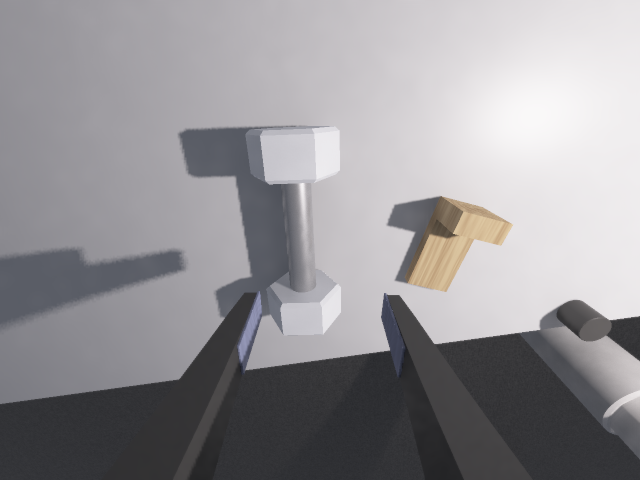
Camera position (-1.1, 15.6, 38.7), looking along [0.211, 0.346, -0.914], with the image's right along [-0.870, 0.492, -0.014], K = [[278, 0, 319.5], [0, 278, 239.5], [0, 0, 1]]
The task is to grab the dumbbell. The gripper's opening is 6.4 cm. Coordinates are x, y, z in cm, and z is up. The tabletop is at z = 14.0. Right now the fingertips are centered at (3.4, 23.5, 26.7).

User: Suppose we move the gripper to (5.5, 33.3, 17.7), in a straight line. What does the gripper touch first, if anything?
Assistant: The dumbbell

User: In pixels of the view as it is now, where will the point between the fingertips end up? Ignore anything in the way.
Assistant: (353, 328)

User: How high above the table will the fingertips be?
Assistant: 3.7 cm

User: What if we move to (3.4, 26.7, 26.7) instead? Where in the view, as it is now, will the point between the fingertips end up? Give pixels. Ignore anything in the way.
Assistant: (349, 345)

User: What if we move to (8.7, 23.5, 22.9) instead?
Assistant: (255, 301)
